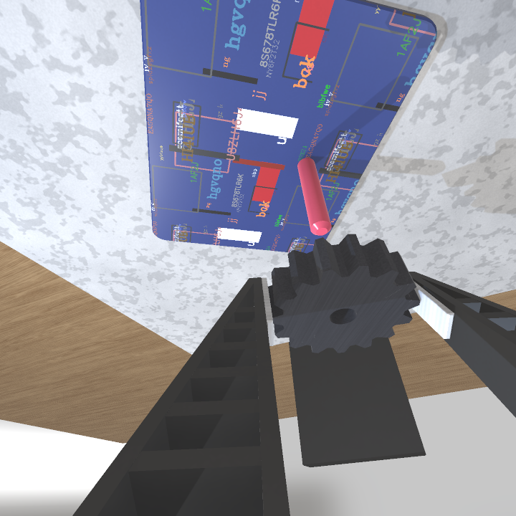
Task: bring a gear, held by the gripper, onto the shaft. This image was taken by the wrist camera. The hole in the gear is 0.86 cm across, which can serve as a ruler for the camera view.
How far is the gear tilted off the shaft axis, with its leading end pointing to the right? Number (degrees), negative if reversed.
-2

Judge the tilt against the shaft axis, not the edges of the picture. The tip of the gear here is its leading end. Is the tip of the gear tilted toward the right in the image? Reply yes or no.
no

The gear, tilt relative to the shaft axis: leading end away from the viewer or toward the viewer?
Away

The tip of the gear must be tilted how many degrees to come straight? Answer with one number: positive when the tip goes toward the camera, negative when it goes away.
+6°

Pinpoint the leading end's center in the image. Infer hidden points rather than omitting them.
(334, 284)

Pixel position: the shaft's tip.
(321, 231)

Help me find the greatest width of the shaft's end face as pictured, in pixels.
12 px

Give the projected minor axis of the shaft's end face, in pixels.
7 px

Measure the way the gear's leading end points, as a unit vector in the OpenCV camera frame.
[-0.03, -0.70, 0.72]

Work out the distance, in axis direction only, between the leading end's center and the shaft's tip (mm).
25.8 mm

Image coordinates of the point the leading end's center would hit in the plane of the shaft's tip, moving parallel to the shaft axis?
(321, 230)

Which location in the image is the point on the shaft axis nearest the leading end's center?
(334, 286)

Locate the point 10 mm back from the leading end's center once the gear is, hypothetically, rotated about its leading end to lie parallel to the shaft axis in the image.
(340, 310)

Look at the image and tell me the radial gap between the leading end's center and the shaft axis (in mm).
0.8 mm
